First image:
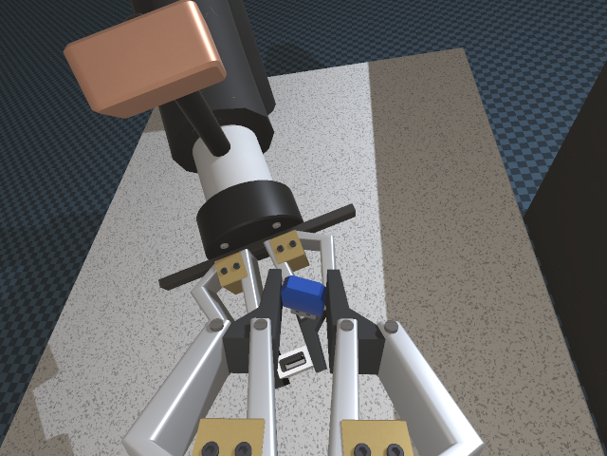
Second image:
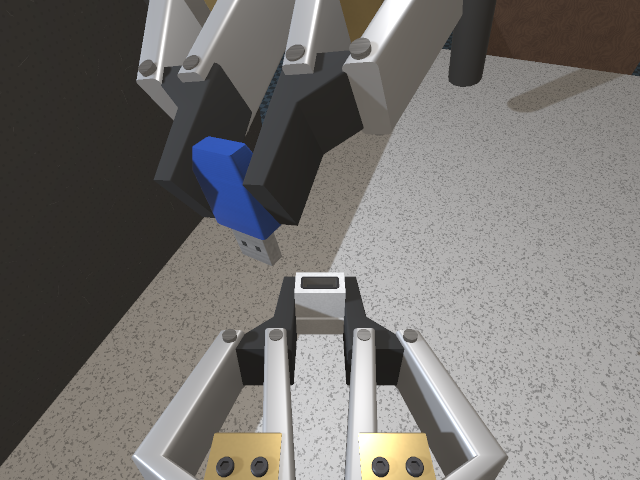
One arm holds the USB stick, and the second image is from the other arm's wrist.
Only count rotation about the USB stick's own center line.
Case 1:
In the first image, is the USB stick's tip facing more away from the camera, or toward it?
Away
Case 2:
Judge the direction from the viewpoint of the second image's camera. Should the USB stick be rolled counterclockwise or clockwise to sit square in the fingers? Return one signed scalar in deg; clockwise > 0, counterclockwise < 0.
-15
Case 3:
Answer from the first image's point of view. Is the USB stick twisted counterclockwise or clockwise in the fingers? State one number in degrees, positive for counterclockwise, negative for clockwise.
-15
